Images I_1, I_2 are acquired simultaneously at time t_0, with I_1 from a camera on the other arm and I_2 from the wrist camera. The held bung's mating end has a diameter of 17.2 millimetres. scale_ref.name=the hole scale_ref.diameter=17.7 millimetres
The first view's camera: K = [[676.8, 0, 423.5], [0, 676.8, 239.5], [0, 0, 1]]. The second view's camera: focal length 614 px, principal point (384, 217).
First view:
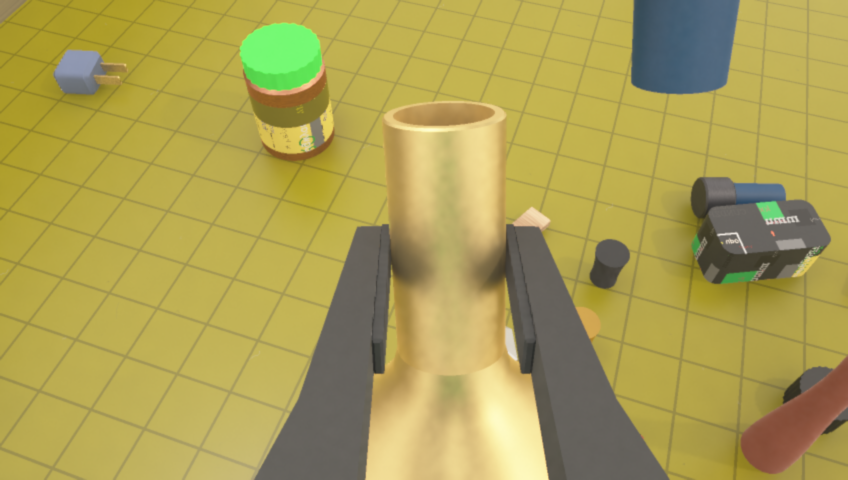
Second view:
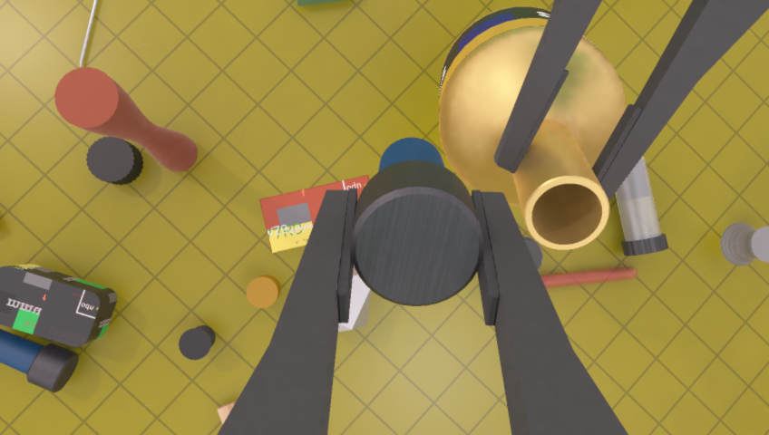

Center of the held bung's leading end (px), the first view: (677, 80)
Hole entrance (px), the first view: (443, 113)
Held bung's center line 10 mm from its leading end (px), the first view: (683, 22)
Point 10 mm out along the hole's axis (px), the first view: (441, 54)
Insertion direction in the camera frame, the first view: [0.04, 0.92, 0.40]
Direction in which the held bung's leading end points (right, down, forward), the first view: [0.08, 0.88, 0.47]
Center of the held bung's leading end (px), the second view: (411, 168)
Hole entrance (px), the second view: (566, 214)
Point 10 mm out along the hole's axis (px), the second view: (573, 233)
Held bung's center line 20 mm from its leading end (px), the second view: (413, 197)
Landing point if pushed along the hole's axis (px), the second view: (411, 164)
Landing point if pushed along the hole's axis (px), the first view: (676, 97)
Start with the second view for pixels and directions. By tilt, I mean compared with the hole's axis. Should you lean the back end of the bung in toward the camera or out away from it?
away
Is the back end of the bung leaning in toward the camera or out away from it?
toward
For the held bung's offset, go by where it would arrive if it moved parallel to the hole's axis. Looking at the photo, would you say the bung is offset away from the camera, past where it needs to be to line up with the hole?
No
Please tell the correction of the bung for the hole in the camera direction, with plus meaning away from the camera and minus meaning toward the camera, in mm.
+20.8 mm
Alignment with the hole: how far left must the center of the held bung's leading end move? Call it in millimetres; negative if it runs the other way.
-36.6
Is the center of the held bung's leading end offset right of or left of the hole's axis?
Left
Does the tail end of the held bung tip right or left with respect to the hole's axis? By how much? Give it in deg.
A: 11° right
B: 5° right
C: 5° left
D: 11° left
B
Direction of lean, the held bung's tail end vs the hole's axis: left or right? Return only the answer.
Right
